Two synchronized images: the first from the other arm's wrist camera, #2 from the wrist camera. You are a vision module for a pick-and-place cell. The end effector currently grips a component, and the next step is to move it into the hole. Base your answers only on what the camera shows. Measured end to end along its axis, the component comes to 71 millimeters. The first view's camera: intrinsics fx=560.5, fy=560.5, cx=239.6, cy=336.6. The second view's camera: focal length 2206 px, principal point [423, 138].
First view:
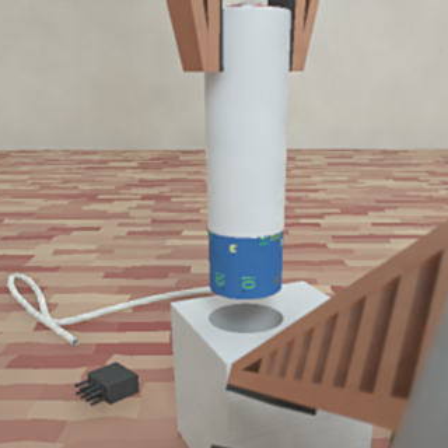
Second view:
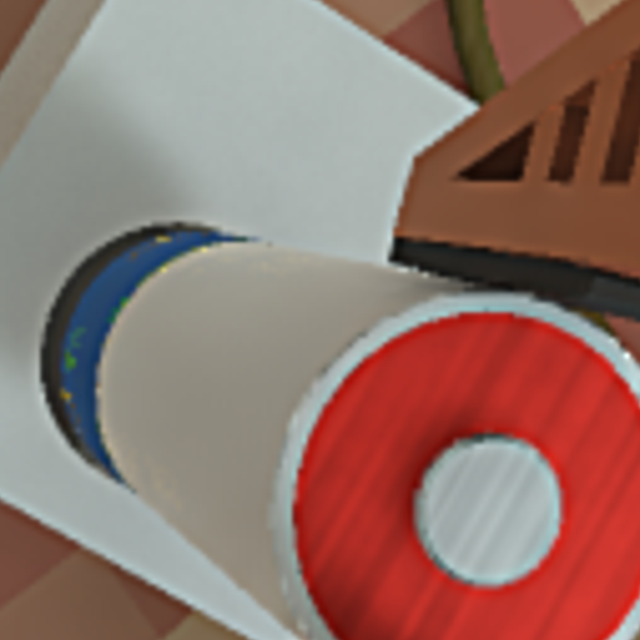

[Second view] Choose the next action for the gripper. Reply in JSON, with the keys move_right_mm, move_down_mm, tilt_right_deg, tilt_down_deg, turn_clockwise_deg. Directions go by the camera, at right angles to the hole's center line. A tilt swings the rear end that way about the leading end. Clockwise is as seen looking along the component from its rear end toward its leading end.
{"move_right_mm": 0.3, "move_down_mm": 0.4, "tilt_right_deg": 0, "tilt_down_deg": 0, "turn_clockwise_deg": 0}
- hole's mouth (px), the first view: [245, 317]
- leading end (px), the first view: [245, 287]
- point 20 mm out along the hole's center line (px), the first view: [246, 252]
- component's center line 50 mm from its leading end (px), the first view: [246, 101]
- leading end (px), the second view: [194, 364]
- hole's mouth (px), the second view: [176, 357]
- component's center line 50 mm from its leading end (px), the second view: [369, 451]
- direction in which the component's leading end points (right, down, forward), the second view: [-0.30, 0.00, 0.95]
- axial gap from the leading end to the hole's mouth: 9 mm
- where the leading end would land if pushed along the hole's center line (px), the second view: [172, 353]
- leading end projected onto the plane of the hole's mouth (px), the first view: [245, 316]
